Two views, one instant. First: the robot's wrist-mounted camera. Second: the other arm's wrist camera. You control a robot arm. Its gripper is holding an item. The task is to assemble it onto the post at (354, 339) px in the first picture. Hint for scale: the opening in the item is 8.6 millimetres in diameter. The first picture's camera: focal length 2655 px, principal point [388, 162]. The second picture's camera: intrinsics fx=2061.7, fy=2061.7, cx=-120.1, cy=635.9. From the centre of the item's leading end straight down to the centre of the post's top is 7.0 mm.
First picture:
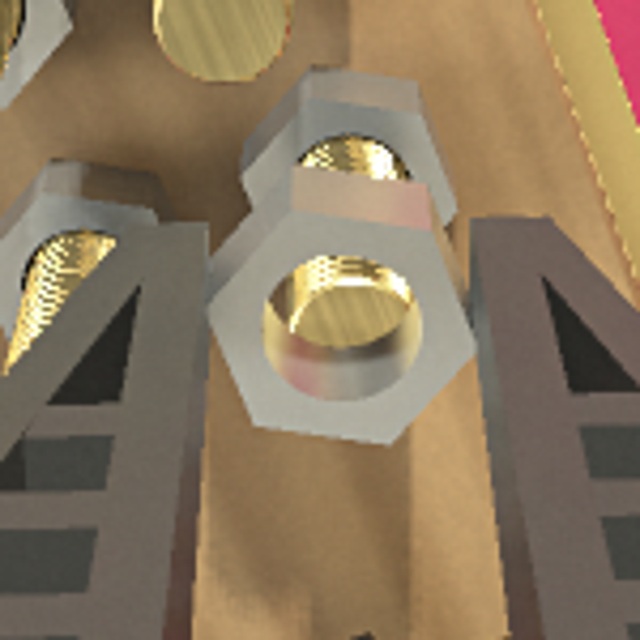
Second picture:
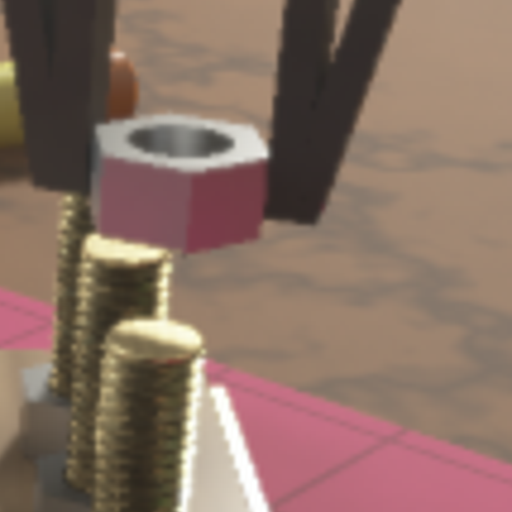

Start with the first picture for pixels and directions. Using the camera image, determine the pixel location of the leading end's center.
[341, 277]
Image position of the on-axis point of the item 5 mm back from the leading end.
[341, 315]
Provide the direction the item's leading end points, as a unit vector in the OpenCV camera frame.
[-0.02, -0.37, 0.93]
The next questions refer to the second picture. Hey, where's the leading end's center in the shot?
[172, 224]
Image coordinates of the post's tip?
[154, 338]
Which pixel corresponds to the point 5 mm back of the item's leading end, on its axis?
[178, 163]
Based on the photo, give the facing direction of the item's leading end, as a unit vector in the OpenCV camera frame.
[-0.01, 0.86, 0.51]
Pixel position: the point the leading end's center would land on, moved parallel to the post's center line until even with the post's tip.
[165, 305]
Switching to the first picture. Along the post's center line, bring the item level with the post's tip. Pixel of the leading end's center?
[340, 228]
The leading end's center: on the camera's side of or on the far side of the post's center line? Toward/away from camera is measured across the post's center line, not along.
camera's side
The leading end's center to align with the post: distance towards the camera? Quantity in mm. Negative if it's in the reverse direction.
-7.1
